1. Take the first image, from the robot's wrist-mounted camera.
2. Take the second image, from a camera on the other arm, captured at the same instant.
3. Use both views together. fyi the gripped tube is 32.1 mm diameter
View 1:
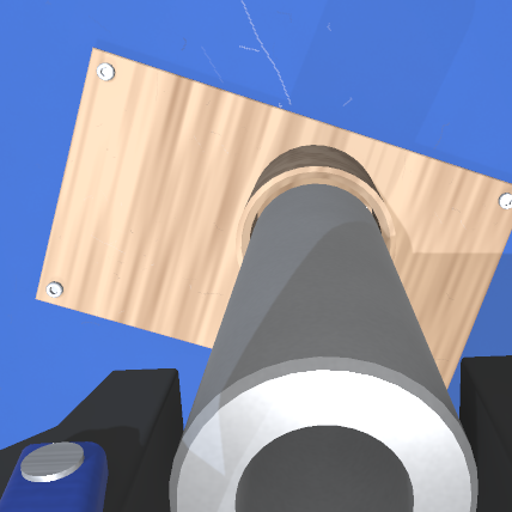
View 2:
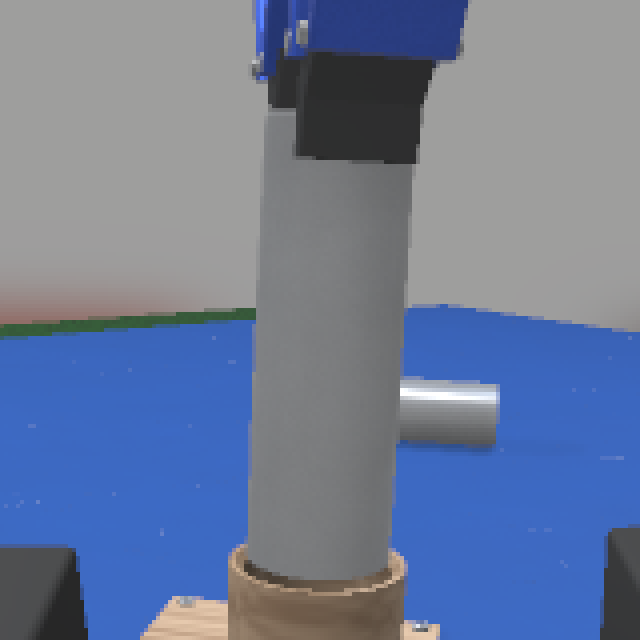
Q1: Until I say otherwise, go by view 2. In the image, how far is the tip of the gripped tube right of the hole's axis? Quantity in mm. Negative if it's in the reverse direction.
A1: 0
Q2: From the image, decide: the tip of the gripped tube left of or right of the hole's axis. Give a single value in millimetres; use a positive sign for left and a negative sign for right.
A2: 0
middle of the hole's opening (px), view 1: (316, 245)
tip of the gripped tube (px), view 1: (316, 247)
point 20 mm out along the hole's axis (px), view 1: (317, 270)
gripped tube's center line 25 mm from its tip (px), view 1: (317, 280)
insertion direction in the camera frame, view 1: [-0.03, -0.25, 0.97]
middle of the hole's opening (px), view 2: (318, 561)
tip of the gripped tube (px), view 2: (318, 555)
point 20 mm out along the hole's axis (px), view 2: (322, 476)
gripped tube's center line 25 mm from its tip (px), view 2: (323, 447)
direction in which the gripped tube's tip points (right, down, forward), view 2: [-0.06, 0.99, 0.12]
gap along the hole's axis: 1 mm
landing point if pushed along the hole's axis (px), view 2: (317, 561)
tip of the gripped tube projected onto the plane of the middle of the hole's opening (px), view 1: (316, 246)
